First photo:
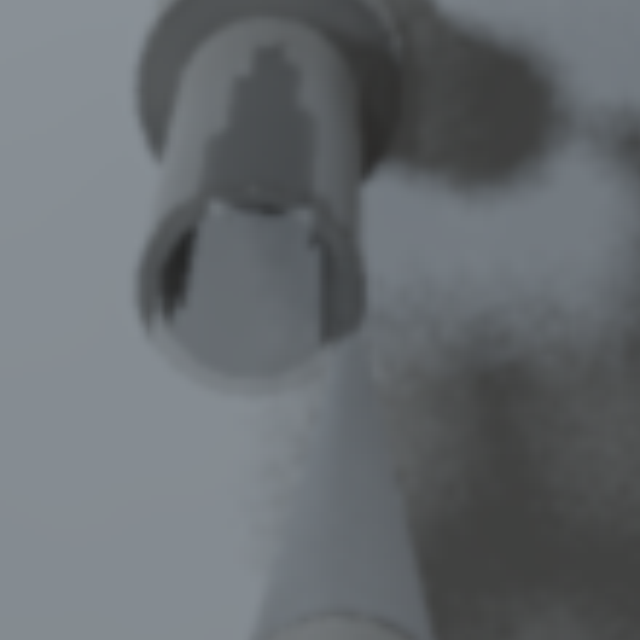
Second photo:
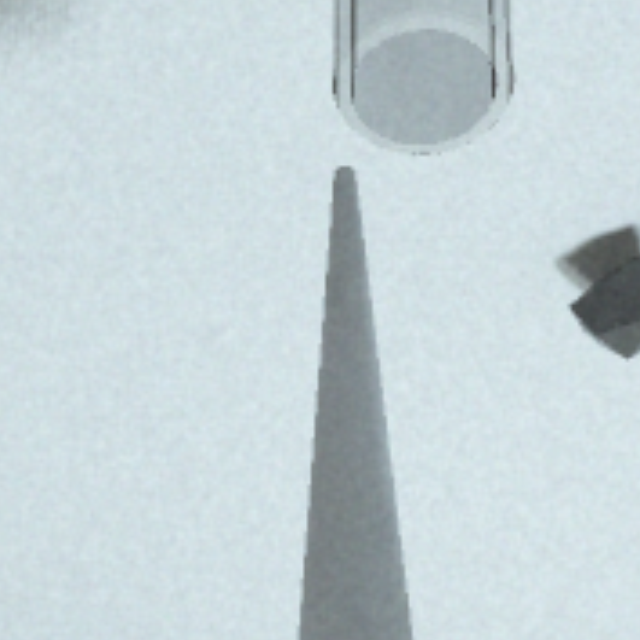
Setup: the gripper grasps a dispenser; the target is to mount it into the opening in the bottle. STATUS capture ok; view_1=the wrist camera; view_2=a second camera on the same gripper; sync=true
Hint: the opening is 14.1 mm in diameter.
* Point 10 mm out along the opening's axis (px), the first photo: [247, 344]
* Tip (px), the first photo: [352, 348]
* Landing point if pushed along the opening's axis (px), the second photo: [345, 87]
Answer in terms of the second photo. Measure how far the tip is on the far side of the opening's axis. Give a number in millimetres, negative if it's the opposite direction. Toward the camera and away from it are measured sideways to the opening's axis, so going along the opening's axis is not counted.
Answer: -0.6
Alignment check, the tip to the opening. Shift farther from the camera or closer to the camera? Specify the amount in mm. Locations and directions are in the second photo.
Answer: 0.6 mm farther
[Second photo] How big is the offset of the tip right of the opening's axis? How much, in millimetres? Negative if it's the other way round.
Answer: -7.5
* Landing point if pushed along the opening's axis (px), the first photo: [350, 299]
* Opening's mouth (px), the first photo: [251, 293]
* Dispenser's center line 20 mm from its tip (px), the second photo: [349, 366]
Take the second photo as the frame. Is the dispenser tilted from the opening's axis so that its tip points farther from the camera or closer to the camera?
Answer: Closer
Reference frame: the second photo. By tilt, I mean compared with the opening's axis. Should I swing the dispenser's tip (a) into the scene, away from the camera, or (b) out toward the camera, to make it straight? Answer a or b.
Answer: a
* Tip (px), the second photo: [345, 174]
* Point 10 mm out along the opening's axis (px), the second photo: [424, 179]
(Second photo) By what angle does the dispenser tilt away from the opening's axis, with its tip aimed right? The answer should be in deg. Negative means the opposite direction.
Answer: -1.3
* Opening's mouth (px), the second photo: [423, 91]
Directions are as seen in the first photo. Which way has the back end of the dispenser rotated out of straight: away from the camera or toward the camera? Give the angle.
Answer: Toward the camera, 1.6°
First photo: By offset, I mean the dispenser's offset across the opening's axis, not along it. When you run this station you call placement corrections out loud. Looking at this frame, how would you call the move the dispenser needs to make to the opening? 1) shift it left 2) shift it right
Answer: 1
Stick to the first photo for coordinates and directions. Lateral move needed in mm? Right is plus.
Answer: -7.6 mm
